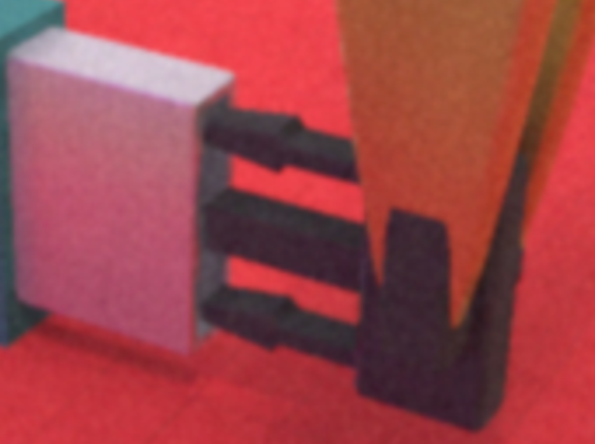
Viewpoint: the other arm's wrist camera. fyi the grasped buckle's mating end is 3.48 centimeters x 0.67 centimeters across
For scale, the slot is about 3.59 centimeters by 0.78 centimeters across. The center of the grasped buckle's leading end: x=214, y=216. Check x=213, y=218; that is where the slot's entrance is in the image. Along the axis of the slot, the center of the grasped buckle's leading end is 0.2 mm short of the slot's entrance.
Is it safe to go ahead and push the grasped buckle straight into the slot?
Yes. It's lined up and straight, so slide it straight in.
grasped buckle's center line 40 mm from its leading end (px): x=483, y=293
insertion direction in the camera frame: [-0.88, -0.26, 0.40]
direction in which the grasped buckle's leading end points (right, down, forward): [-0.88, -0.26, 0.40]
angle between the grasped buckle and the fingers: 90 deg
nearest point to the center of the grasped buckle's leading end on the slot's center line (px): x=214, y=218
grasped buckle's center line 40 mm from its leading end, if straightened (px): x=483, y=294
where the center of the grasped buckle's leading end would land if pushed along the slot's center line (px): x=213, y=215
